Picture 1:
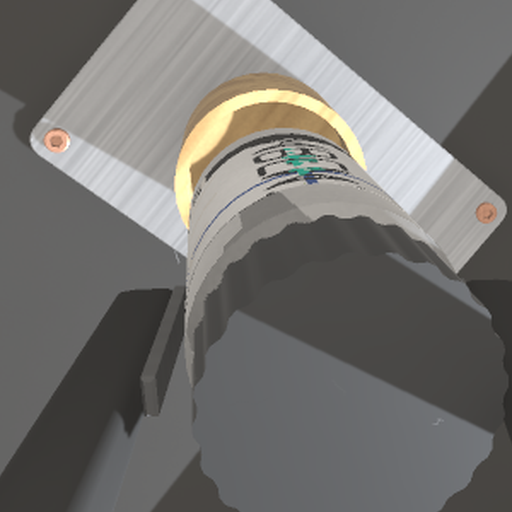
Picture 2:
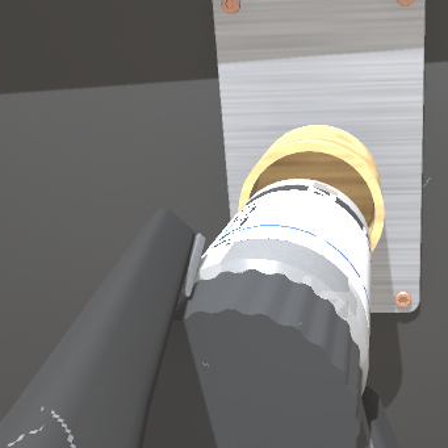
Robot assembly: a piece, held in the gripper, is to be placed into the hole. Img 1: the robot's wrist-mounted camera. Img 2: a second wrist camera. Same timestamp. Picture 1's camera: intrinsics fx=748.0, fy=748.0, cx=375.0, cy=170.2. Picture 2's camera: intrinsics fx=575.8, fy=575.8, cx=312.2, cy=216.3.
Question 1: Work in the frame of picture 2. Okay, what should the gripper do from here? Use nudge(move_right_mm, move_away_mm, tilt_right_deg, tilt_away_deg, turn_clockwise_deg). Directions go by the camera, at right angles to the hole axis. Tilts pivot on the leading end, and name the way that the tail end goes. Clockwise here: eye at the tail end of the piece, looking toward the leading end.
nudge(0.2, -0.3, 2, 0, 0)
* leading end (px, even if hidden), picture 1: (282, 215)
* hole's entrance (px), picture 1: (273, 184)
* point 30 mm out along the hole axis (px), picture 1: (286, 231)
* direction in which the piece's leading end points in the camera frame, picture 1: [-0.23, -0.22, 0.95]
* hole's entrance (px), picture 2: (310, 214)
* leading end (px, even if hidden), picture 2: (302, 244)
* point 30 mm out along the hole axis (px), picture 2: (299, 255)
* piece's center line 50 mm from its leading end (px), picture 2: (258, 360)
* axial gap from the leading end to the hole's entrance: 22.2 mm
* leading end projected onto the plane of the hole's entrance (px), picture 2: (309, 215)
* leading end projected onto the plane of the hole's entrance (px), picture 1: (273, 182)

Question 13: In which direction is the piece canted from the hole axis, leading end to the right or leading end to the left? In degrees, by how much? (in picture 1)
left, 2°
